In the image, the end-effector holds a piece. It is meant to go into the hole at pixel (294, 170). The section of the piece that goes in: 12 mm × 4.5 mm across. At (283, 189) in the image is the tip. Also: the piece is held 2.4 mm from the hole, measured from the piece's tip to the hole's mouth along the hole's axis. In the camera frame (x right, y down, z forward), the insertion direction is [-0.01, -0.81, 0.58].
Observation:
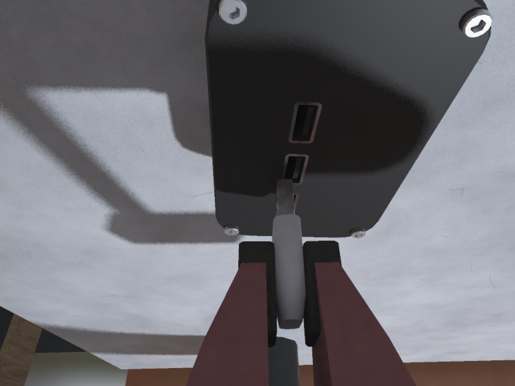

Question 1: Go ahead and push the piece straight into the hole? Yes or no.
No. Tilt the piece's rear end 6° nearer to the camera, pivoting on its tip. Twist it 4° clockwise, as seen from its rear end. Move the piece 3.4 mm to the right and 5.7 mm nearer to the camera. Then slide it straight in.

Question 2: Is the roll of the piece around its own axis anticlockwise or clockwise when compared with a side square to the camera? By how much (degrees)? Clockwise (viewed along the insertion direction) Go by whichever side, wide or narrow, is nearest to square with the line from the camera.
Clockwise, 5°

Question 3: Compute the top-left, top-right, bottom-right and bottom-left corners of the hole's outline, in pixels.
(288, 155), (305, 156), (299, 183), (283, 182)

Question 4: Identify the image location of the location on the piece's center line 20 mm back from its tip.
(286, 254)

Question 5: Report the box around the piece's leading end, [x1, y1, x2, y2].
[275, 178, 292, 199]

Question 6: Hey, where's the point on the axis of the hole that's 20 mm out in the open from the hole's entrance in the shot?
(299, 232)

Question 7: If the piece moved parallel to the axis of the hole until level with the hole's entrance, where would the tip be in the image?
(283, 182)

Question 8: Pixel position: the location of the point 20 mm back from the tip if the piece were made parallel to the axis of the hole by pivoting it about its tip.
(286, 251)

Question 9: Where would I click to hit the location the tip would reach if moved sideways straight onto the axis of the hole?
(294, 176)

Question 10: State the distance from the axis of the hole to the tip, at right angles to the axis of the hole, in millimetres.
6.7 mm
